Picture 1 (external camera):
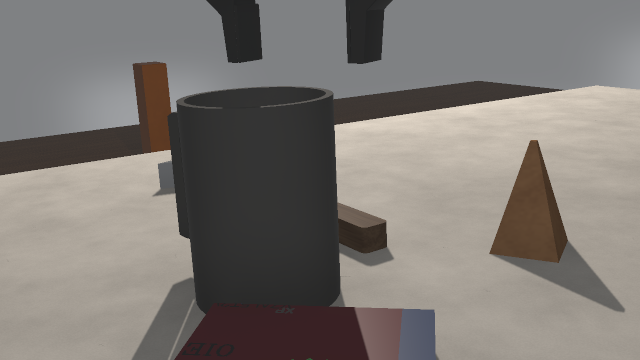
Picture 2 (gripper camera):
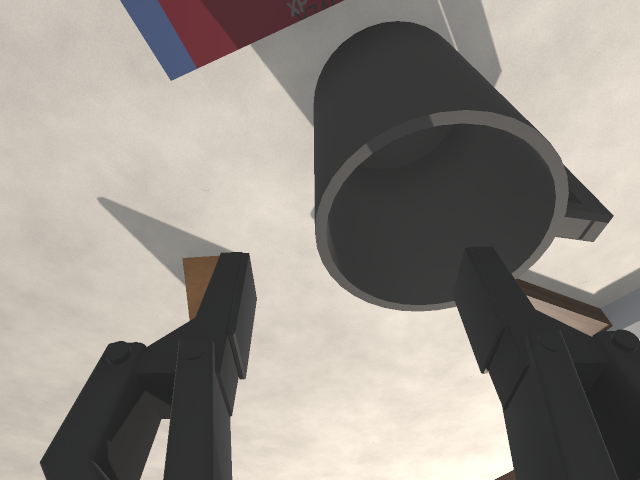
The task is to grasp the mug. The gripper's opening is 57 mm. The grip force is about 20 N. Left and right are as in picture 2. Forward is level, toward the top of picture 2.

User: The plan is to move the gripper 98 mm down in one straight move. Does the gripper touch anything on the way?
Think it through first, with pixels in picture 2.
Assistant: Path of the gripper's tip: (355, 273) to (338, 127)
Height above the table: 120 mm to 22 mm
After 79 mm, the body of the gripper hits the mug at (328, 215).
Answer: Yes.
